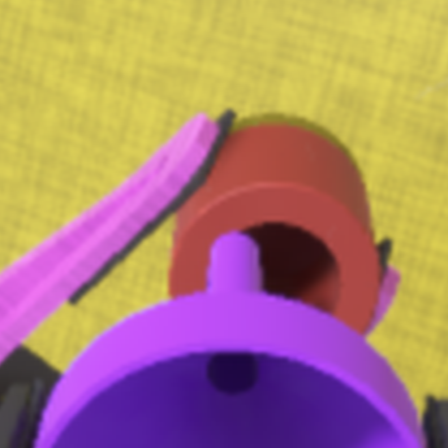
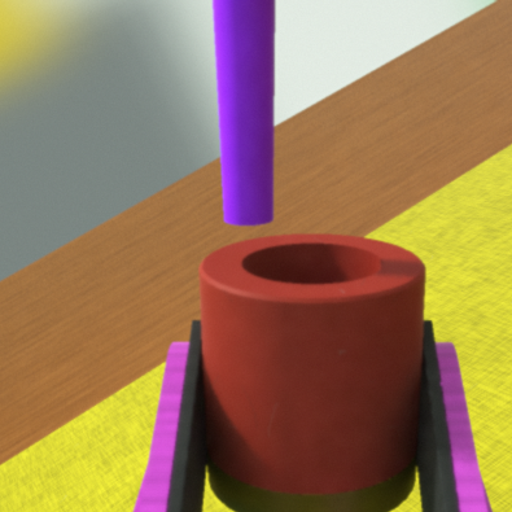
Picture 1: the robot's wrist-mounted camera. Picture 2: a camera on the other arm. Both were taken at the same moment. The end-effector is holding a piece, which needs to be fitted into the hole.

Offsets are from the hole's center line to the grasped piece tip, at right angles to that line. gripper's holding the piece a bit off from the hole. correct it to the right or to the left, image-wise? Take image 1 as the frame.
to the right
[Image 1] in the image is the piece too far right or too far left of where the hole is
too far left
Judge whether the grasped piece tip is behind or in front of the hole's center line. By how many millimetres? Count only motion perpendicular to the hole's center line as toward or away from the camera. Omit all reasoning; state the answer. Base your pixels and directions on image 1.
In front, 5.7 mm
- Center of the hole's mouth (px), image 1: [274, 284]
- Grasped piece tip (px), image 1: [234, 255]
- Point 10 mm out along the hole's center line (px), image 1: [275, 318]
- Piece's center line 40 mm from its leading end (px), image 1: [232, 410]
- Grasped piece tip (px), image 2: [248, 219]
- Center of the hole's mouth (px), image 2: [312, 262]
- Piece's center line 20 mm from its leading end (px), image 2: [244, 37]
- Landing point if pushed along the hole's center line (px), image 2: [249, 258]
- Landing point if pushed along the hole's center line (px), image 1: [235, 240]
